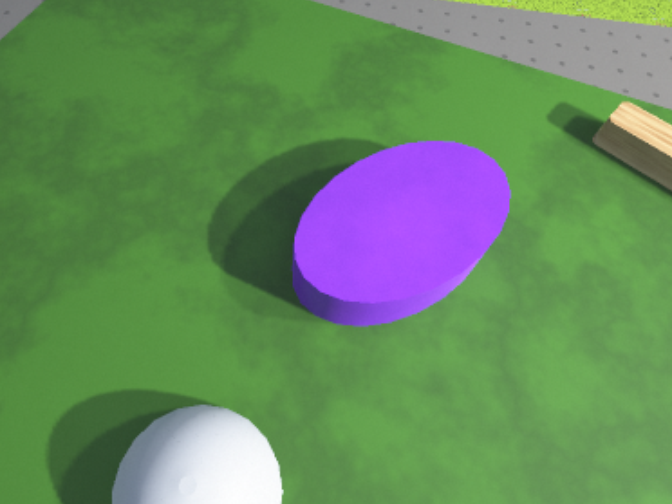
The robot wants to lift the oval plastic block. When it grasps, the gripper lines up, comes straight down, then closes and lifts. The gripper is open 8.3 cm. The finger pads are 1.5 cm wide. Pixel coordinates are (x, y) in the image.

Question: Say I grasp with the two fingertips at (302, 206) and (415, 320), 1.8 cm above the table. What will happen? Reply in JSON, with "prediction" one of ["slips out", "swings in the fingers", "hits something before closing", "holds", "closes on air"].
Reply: {"prediction": "holds"}
